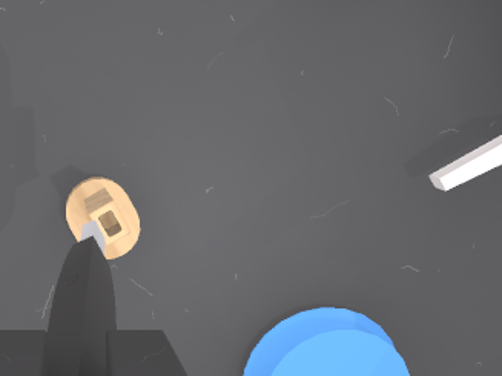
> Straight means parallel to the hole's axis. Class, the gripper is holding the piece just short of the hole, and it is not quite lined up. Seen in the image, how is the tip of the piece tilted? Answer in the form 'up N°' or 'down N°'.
up 13°

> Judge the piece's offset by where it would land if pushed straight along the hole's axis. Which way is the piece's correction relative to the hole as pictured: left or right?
Right

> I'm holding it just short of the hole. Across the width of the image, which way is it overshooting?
To the left.

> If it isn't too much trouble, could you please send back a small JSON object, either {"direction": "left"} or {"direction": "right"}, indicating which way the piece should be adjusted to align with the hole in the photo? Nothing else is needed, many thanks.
{"direction": "right"}

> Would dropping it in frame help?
Yes

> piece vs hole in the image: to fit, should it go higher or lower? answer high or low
low

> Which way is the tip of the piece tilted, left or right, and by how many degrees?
Right, 5 degrees

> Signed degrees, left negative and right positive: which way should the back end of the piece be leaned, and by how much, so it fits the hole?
+5°
